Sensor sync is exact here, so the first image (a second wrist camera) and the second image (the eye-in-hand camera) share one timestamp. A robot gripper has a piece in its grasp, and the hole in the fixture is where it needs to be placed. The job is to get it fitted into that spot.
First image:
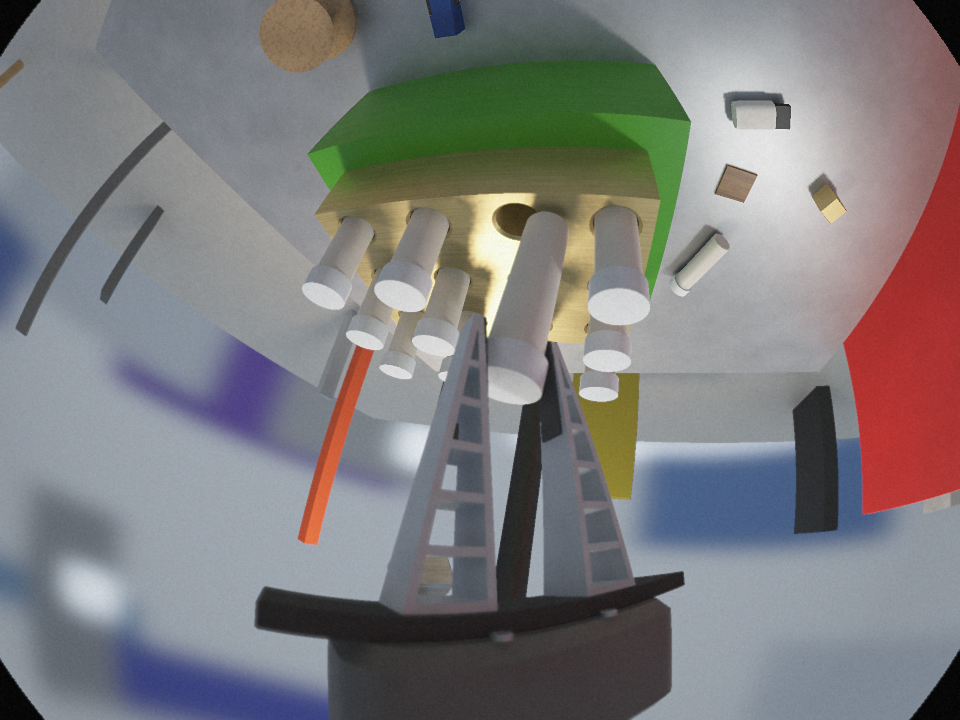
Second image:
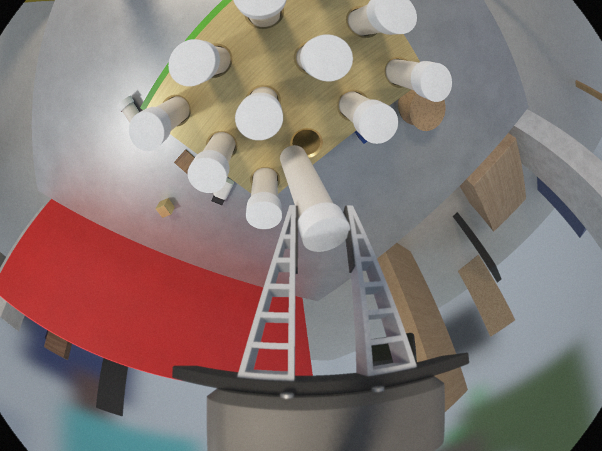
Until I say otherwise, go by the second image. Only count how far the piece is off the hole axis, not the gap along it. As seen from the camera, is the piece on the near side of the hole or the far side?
far
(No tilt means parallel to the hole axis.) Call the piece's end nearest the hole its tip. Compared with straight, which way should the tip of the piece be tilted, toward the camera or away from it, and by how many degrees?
Away from the camera, 4°
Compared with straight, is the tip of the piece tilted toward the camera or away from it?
The tip is tilted 4° toward the camera.
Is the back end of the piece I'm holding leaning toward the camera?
No.
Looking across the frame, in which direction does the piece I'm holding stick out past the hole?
To the left.
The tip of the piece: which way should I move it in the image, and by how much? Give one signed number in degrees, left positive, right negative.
-6°
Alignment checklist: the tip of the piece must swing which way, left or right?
right
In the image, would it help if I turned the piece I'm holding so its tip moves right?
Yes
